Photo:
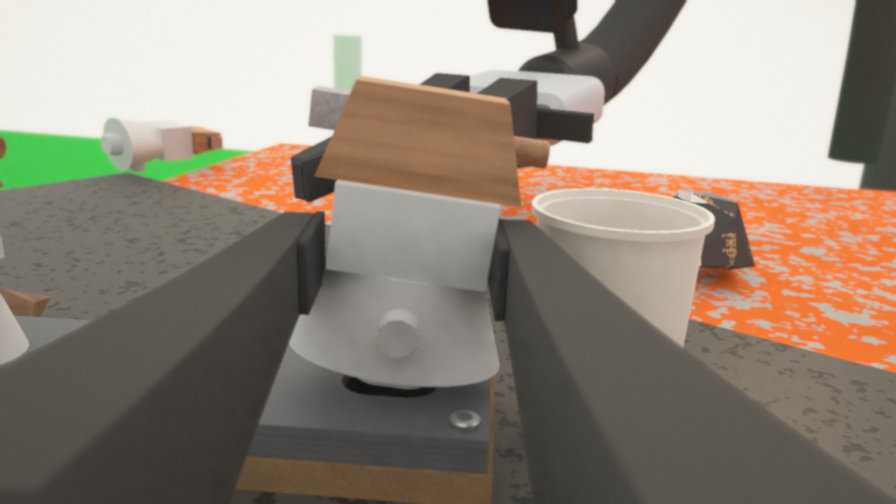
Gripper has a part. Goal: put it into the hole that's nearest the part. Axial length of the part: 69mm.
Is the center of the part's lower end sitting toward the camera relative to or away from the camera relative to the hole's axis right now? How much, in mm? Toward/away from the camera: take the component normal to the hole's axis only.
0 mm
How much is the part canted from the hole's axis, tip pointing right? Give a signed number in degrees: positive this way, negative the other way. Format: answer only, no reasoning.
-7
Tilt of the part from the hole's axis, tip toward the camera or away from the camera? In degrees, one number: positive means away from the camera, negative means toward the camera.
1
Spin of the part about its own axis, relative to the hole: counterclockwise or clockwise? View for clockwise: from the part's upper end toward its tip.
Counterclockwise
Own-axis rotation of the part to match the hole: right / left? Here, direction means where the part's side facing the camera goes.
Left
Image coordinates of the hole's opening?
[391, 380]
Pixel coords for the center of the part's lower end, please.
[391, 376]
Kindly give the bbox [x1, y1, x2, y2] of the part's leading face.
[355, 363, 426, 389]
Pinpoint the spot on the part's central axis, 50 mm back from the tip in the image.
[420, 176]
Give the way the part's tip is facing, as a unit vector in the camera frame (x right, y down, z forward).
[-0.16, 0.94, 0.31]
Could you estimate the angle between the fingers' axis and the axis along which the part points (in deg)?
90°
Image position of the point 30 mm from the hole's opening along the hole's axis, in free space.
[393, 263]
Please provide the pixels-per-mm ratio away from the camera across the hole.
1.9
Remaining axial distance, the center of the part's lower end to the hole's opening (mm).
1 mm
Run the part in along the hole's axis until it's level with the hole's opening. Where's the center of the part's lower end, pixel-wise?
[391, 380]
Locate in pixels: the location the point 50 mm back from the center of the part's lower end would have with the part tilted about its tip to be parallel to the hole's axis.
[395, 173]
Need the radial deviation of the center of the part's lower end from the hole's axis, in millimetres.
0 mm
